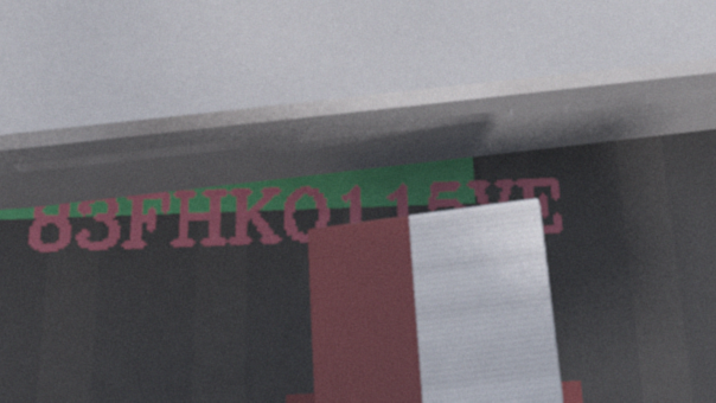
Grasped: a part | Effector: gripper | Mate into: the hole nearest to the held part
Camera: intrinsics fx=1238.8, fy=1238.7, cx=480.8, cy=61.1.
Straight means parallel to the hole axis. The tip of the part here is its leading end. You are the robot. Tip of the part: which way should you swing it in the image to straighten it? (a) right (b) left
b
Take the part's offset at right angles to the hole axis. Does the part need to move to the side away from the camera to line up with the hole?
Yes
